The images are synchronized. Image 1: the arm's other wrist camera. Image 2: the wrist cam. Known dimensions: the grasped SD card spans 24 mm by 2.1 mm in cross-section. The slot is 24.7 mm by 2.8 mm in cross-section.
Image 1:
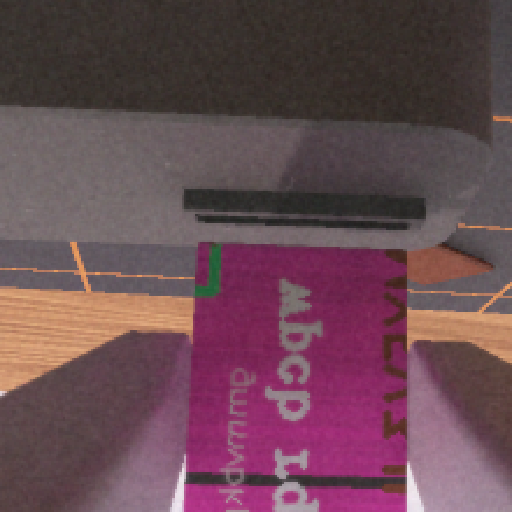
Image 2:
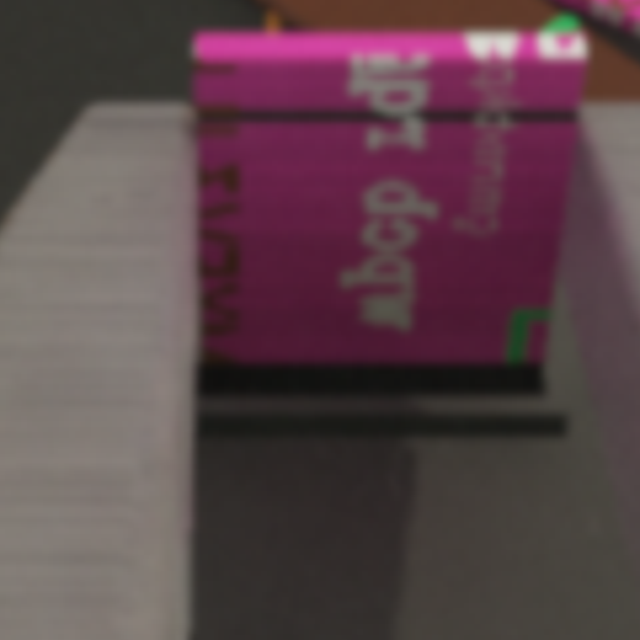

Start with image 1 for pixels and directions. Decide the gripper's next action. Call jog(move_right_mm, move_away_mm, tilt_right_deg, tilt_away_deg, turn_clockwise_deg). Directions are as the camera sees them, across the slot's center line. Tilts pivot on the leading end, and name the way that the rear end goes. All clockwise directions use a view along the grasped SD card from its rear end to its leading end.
jog(0.0, -0.4, 0, 0, 0)
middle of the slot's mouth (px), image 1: (303, 222)
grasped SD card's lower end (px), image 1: (302, 248)
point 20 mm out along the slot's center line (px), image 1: (299, 393)
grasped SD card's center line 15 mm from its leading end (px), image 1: (299, 376)
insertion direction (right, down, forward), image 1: [0.02, -0.96, 0.26]
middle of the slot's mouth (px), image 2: (370, 380)
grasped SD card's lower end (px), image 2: (371, 351)
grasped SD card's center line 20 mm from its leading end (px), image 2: (382, 169)
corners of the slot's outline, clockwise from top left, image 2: (195, 363), (543, 363), (547, 397), (195, 397)
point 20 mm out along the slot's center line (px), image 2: (380, 202)
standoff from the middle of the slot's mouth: 3.0 mm
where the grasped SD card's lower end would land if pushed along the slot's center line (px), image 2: (370, 375)
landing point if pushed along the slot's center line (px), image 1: (303, 223)
